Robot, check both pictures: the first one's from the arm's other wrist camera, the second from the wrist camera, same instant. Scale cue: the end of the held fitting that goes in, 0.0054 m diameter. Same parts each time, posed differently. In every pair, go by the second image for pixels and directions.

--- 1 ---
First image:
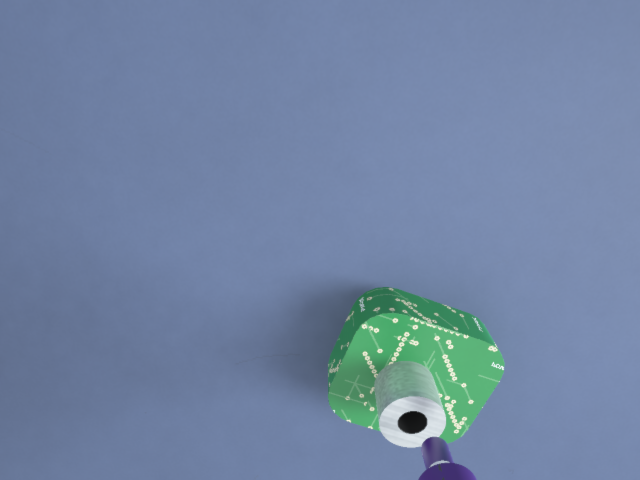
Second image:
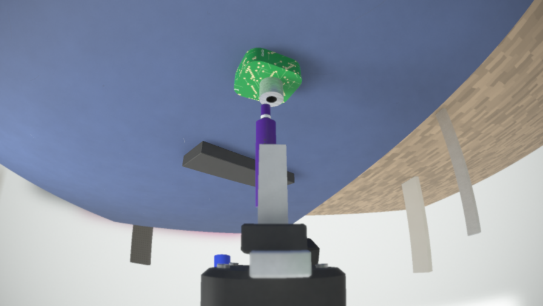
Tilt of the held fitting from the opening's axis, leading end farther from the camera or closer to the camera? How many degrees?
9 deg closer

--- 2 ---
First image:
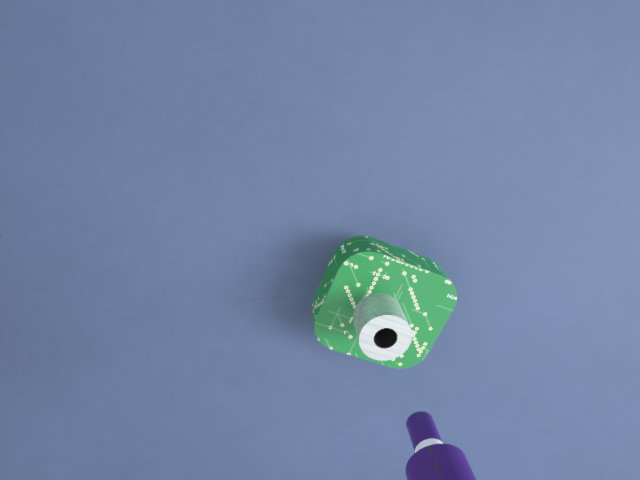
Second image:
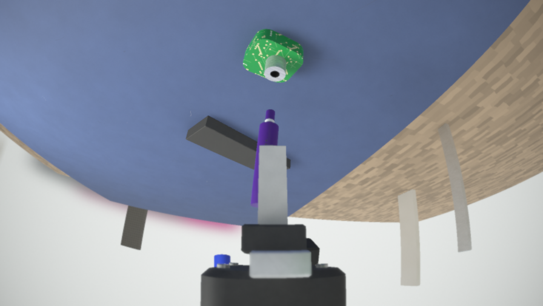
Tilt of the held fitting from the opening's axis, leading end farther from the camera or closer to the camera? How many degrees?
0 deg

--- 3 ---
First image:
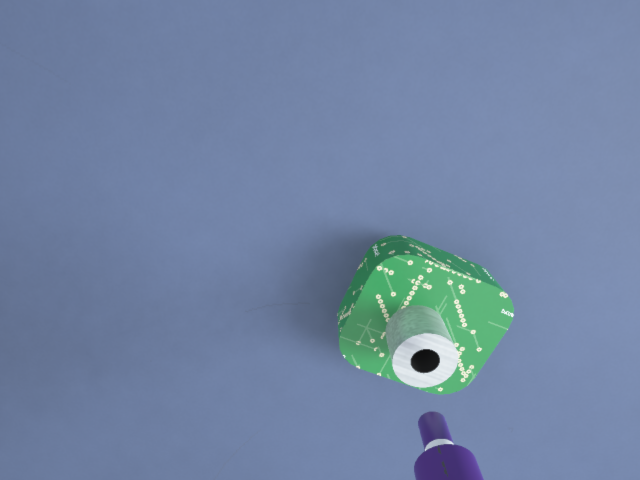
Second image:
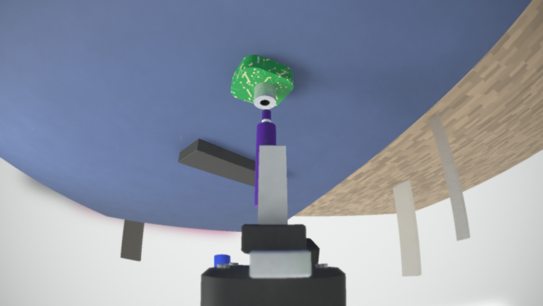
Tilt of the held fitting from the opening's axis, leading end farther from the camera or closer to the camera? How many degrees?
0 deg

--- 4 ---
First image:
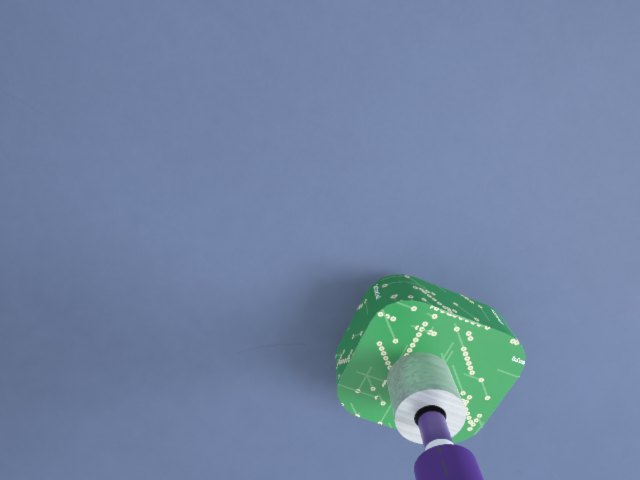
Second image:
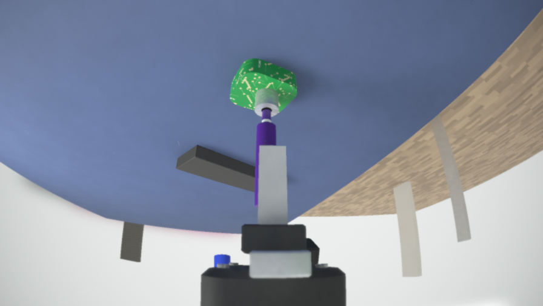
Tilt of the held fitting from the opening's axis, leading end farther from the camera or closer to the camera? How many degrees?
0 deg

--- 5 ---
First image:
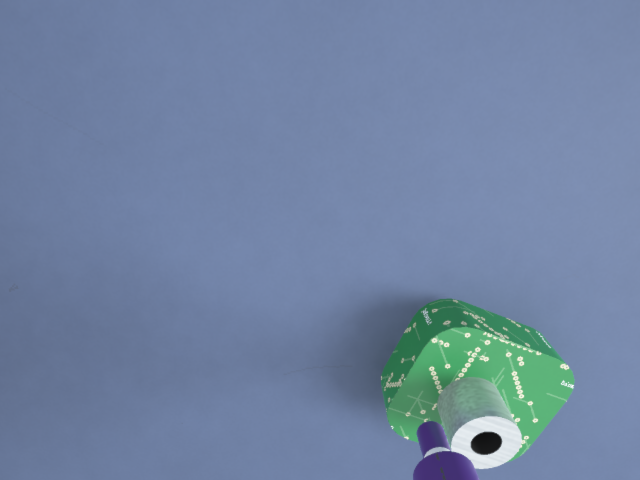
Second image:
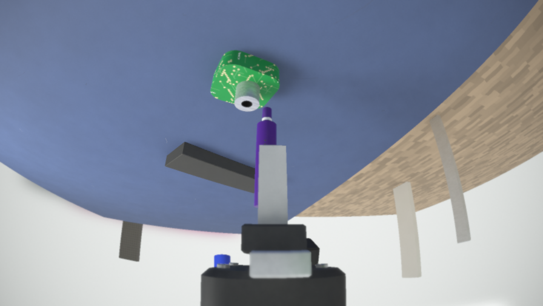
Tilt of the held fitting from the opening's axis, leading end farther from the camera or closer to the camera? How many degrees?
3 deg closer
